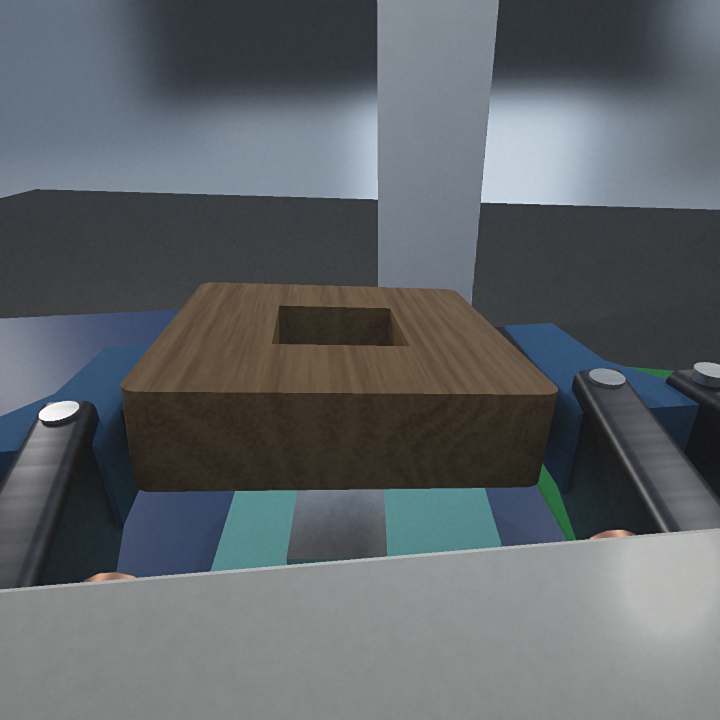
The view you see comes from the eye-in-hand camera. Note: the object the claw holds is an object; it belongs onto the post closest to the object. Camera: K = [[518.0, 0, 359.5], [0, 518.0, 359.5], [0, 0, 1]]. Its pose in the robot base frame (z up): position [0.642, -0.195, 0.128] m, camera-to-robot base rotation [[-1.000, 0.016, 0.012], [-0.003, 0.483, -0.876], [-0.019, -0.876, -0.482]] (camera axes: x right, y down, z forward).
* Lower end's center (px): (335, 399)
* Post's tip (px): (338, 520)
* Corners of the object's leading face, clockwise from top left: (206, 344), (446, 348), (545, 488), (127, 493)
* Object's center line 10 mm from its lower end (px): (337, 348)
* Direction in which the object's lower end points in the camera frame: [-0.05, 0.93, 0.37]
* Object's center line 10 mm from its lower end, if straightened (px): (332, 350)
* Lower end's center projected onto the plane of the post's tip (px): (341, 521)

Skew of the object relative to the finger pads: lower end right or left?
Left

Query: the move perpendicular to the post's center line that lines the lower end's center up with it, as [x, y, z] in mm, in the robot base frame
[0.6, -0.1, 0.0]

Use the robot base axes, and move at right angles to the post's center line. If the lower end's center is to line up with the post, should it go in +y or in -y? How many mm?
0.1 mm -y

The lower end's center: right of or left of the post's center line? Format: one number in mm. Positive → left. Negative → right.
-0.5

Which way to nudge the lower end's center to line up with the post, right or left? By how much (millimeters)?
0.5 mm left

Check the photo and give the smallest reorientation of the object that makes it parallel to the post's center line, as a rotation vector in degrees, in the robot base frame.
[-7, 4, 0]

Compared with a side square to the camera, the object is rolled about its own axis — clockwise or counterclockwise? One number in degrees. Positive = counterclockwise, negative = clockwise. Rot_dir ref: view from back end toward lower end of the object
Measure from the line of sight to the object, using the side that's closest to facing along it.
4

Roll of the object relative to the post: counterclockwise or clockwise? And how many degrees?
5° counterclockwise

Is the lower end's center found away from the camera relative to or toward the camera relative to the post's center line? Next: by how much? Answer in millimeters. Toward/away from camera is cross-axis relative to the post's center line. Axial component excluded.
0.2 mm toward

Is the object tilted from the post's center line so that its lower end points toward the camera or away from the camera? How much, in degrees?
7° toward

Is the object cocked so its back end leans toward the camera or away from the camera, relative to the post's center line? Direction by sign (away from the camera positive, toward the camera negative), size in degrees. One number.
7

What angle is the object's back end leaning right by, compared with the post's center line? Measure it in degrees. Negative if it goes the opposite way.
5

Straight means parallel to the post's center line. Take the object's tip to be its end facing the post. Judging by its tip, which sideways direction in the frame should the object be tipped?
Right

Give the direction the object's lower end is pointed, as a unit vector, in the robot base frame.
[0.07, 0.13, -0.99]
